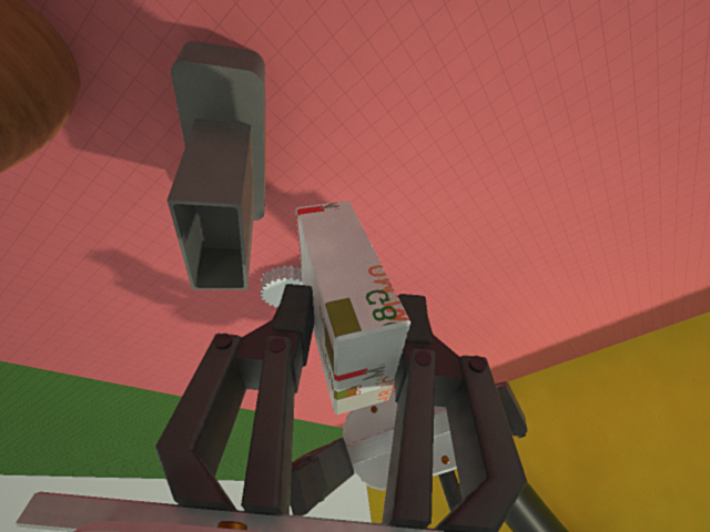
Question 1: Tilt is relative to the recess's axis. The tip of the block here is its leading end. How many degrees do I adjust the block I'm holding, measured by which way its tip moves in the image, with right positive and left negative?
8°
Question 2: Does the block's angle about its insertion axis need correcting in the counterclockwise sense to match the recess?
No.
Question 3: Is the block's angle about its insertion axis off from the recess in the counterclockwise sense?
Yes.
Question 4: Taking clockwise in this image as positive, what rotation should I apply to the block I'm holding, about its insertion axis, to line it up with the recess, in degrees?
+8°
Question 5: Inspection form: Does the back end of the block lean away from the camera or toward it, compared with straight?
The back end leans 6° toward the camera.
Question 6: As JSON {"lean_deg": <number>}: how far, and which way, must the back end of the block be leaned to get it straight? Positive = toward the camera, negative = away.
{"lean_deg": -6}
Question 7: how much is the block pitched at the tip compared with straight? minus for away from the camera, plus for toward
-6°
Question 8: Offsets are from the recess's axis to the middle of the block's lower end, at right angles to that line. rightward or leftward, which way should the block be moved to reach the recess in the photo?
leftward
